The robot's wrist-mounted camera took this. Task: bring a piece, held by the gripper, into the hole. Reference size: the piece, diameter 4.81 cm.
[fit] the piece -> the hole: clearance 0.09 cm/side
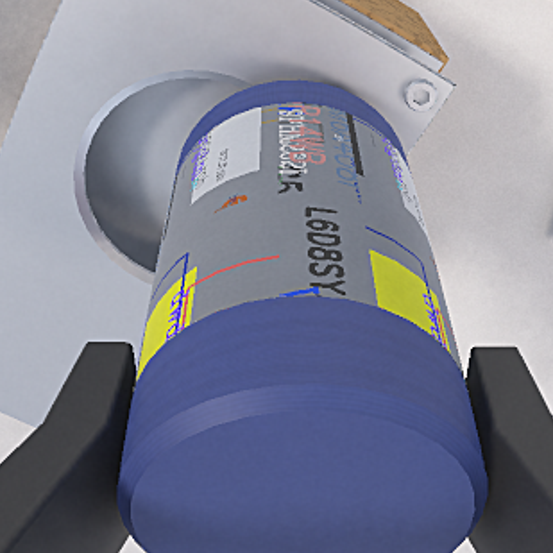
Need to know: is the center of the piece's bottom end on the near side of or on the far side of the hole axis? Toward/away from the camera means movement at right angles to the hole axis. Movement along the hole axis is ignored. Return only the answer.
Near side
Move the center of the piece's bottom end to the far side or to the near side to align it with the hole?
Far side
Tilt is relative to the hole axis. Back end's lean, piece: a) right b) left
a
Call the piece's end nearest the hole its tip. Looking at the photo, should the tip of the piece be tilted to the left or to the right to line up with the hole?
To the right.
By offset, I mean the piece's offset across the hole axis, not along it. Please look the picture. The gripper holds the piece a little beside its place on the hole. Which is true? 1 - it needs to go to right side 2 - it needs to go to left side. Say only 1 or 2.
2
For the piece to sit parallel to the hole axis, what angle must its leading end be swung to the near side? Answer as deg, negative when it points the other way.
-5.9
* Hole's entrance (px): [194, 190]
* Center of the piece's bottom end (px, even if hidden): [292, 182]
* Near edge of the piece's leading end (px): [313, 87]
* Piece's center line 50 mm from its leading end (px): [297, 344]
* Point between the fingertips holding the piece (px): [301, 404]
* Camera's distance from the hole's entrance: 16.8 cm
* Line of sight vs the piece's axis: 30.7°
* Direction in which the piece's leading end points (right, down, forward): [0.00, -0.68, 0.73]
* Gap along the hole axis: 3 mm
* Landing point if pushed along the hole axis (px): [292, 176]
